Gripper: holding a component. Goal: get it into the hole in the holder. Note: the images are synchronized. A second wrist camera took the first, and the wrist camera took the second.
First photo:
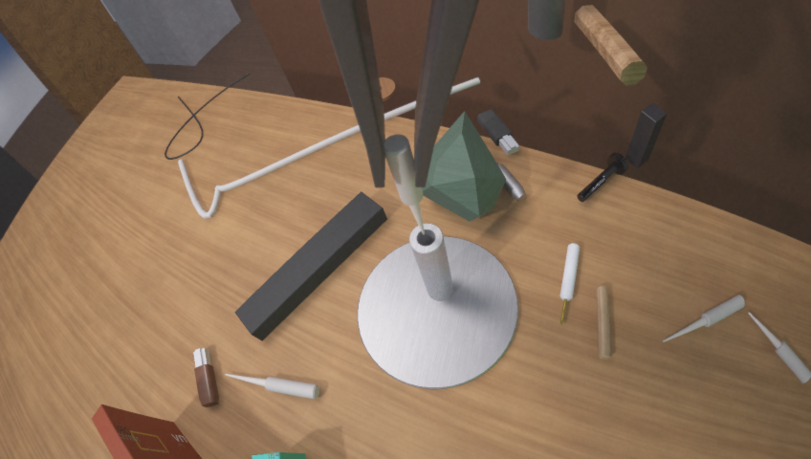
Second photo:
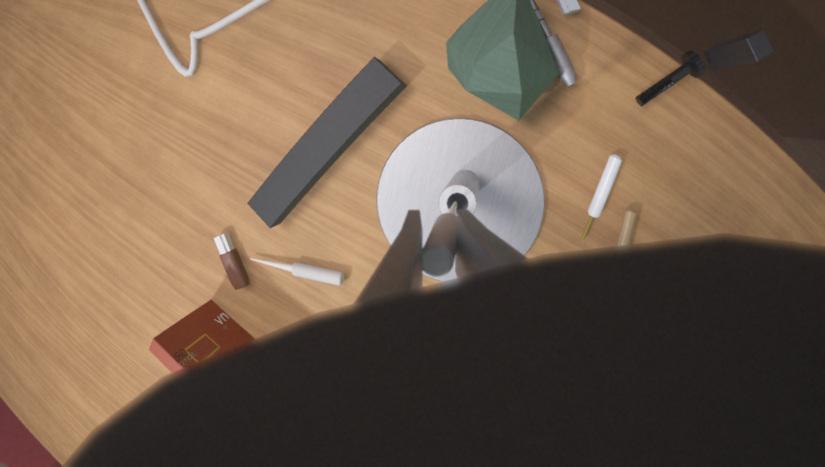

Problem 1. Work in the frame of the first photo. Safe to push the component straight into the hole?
No. Swing the component's back end 3 degrees away from the camera, pivoting on its tip. Then push it straight in.

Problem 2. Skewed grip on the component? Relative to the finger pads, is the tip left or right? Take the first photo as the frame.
right
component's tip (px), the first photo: (423, 233)
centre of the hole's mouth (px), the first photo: (425, 237)
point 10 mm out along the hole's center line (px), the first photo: (423, 228)
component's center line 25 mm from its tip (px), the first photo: (416, 211)
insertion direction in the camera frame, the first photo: [0.18, 0.50, 0.85]
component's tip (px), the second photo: (455, 202)
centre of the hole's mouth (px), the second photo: (457, 203)
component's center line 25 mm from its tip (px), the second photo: (451, 215)
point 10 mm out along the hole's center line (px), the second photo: (456, 207)
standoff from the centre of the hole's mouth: 3.2 mm
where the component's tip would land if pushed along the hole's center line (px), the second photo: (455, 201)
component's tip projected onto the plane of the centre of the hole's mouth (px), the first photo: (424, 236)
